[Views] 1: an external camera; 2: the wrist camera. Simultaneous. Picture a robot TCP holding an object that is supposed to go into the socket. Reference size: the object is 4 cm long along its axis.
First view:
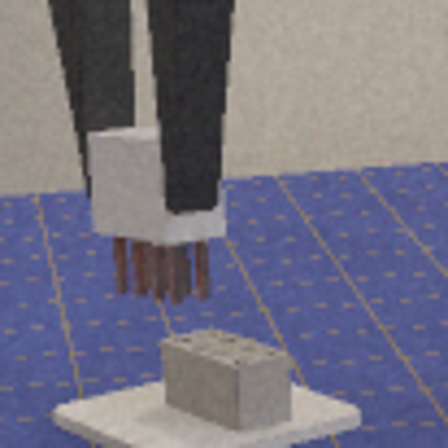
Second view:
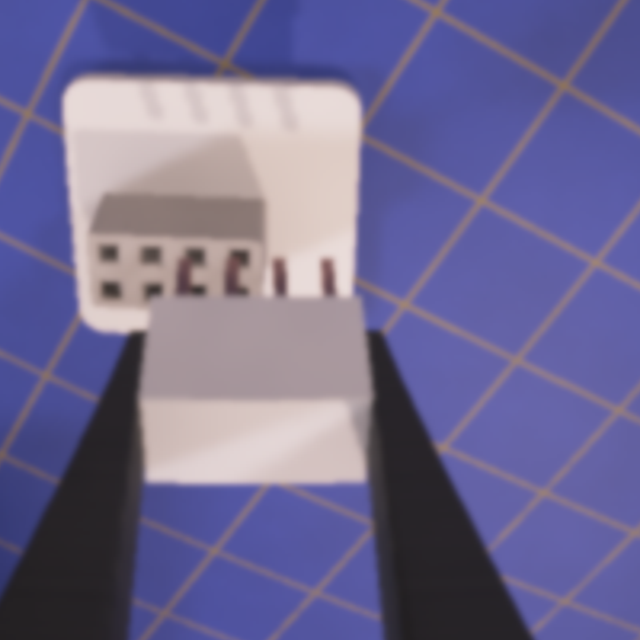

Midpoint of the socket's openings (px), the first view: [223, 346]
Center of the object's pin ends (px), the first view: [163, 296]
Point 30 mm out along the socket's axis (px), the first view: [213, 222]
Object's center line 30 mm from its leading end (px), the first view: [154, 171]
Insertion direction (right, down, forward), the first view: [0.08, 1.00, 0.03]
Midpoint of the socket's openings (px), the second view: [174, 275]
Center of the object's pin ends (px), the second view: [256, 283]
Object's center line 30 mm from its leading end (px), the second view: [256, 400]
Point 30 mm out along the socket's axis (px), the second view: [150, 374]
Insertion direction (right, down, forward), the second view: [0.07, -0.45, 0.89]
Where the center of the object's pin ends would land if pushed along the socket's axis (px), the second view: [260, 251]
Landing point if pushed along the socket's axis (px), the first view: [166, 338]
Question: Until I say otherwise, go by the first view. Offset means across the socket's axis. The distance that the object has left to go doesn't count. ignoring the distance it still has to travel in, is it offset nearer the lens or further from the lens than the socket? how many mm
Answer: further from the lens, 9.9 mm
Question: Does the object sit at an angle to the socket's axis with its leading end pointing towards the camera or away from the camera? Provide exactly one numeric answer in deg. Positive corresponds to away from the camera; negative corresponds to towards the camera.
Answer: -5
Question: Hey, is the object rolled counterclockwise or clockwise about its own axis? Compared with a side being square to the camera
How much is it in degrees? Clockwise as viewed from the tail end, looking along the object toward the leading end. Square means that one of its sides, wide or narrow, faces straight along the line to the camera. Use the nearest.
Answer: Counterclockwise, 33 degrees
